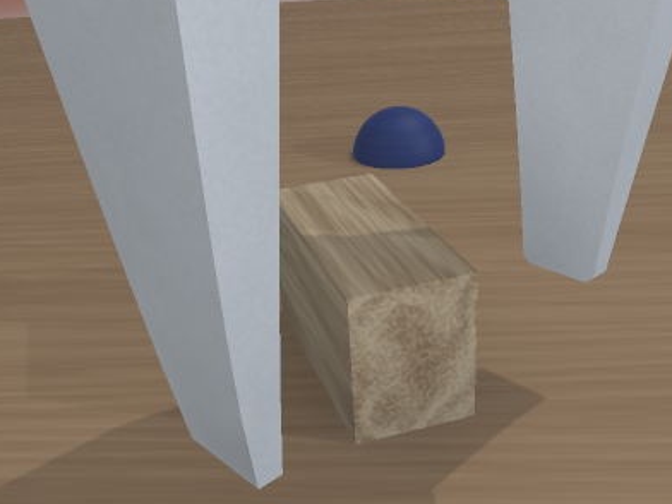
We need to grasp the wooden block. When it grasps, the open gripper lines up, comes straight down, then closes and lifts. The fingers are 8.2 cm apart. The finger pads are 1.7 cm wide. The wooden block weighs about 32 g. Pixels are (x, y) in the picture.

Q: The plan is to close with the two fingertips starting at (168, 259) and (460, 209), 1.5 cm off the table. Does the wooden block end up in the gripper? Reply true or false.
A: false
